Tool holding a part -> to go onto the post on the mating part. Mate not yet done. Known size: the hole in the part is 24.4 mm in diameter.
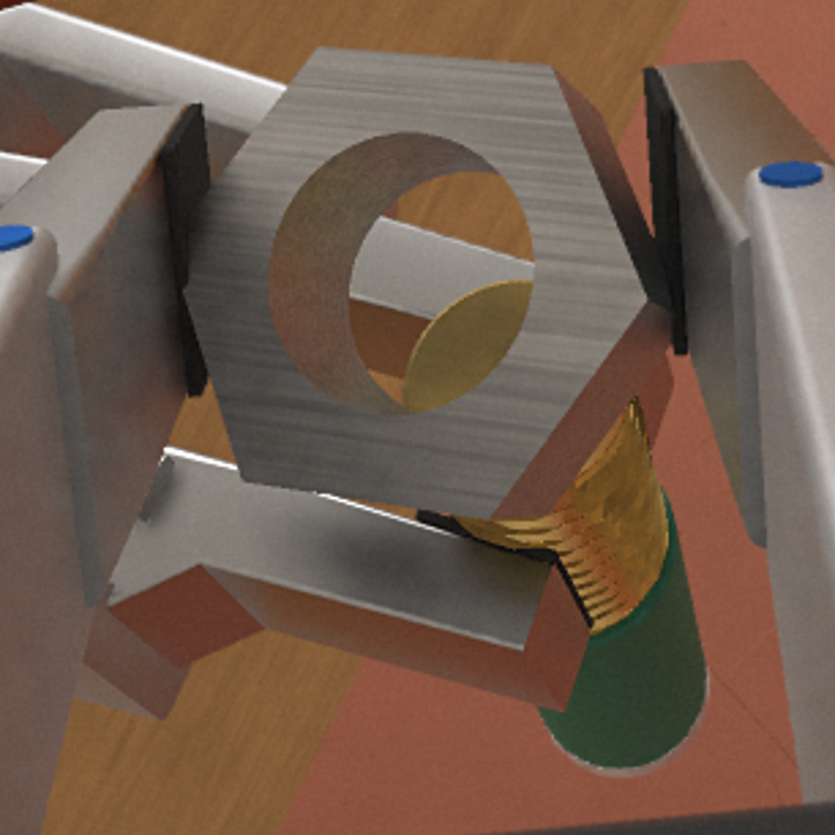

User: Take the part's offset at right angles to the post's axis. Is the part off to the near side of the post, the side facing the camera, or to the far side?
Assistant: far

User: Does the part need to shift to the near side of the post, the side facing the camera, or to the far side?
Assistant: near

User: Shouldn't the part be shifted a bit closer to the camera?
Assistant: Yes

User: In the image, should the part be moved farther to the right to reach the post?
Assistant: Yes

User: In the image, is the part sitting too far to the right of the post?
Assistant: No

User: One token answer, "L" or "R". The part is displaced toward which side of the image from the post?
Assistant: L

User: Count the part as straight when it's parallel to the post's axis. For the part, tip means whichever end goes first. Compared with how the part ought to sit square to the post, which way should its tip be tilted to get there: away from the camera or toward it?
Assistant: Toward it

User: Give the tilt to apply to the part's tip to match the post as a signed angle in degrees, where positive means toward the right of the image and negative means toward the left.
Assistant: -13°

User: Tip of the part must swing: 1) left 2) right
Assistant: 1

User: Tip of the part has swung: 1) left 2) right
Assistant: 2
